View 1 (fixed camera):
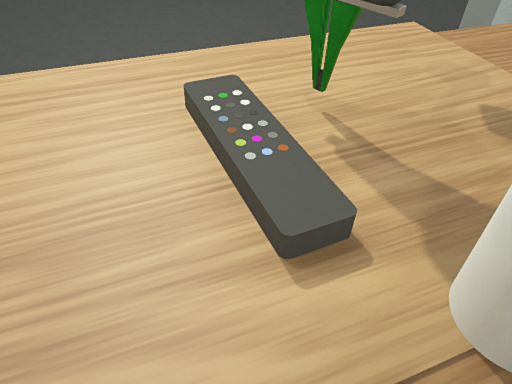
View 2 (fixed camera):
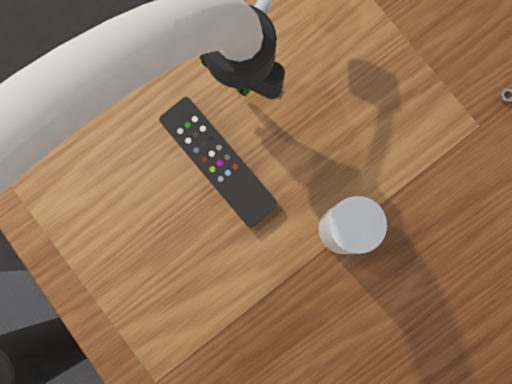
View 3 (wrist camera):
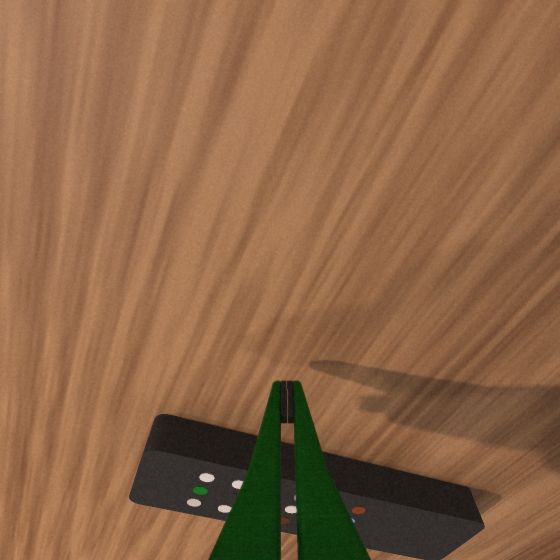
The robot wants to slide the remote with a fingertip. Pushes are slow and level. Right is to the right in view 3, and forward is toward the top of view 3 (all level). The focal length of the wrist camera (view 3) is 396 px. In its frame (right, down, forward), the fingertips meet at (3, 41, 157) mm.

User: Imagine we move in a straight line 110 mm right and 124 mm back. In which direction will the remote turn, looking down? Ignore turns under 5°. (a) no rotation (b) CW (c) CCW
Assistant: b

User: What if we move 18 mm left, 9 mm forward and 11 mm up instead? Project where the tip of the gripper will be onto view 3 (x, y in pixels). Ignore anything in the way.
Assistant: (236, 391)

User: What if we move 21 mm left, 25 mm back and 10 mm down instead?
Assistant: (239, 404)

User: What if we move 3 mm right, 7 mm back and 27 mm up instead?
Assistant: (297, 457)

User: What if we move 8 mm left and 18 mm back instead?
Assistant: (268, 414)
